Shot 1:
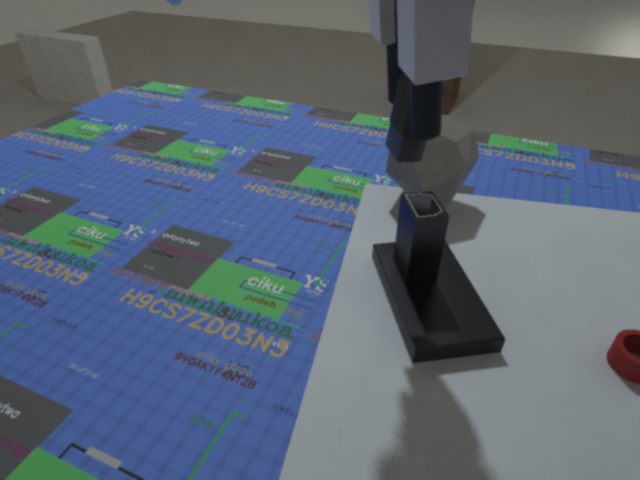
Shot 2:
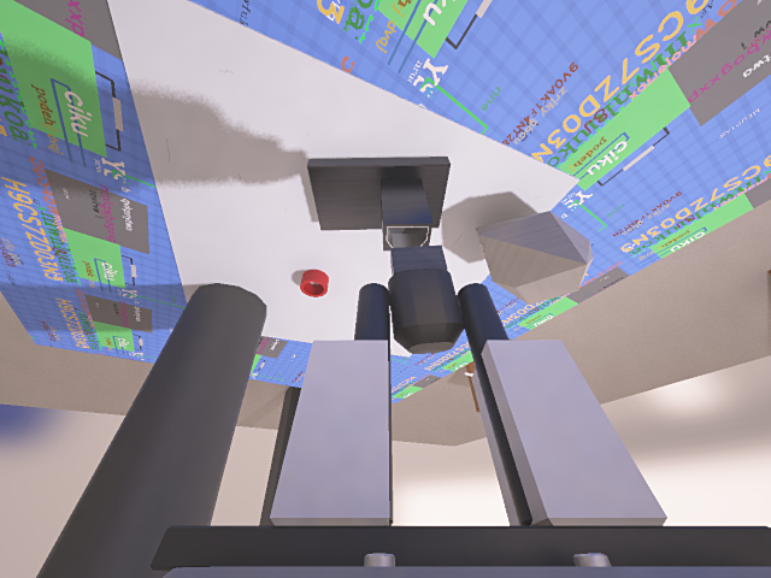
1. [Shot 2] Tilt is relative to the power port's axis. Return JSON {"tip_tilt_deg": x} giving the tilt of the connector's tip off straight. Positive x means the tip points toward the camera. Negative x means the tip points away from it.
{"tip_tilt_deg": 9.3}
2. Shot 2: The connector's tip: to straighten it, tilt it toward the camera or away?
Away, by 9.3°.
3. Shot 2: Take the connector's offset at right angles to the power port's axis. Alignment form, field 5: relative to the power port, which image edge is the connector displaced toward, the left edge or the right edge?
Right edge
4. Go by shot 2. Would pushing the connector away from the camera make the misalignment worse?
No
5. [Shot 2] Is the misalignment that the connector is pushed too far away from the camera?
No
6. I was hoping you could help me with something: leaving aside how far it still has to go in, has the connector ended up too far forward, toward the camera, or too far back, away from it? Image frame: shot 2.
forward
